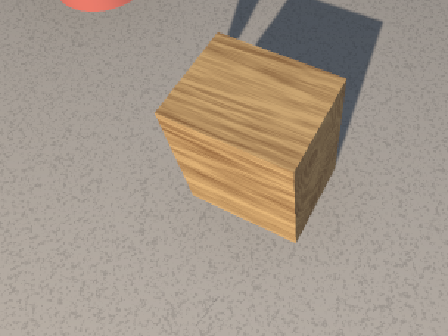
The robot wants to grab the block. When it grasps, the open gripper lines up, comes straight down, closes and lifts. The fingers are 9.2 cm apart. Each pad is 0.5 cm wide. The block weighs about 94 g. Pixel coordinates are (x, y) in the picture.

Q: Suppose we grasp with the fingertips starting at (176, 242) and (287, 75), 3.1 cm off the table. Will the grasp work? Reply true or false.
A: true
